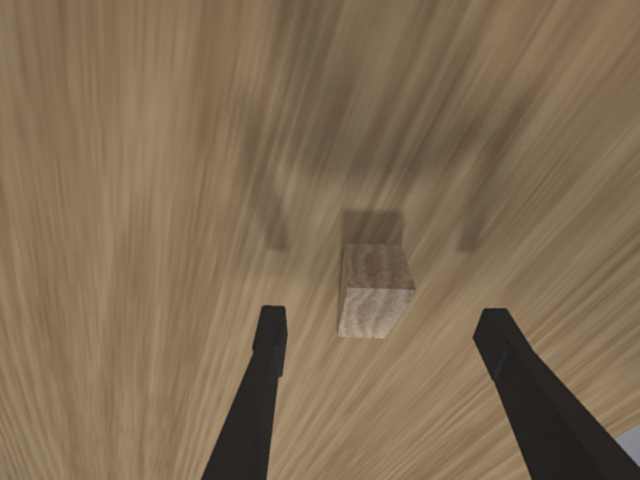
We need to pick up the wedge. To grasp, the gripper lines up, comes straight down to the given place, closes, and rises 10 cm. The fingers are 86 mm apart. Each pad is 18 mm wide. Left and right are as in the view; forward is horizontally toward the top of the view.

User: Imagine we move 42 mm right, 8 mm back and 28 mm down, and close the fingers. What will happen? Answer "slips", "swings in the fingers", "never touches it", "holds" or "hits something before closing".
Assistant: hits something before closing

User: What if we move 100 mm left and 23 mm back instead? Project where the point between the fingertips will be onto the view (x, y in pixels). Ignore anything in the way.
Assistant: (175, 350)

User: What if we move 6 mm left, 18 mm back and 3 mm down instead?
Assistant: (364, 342)
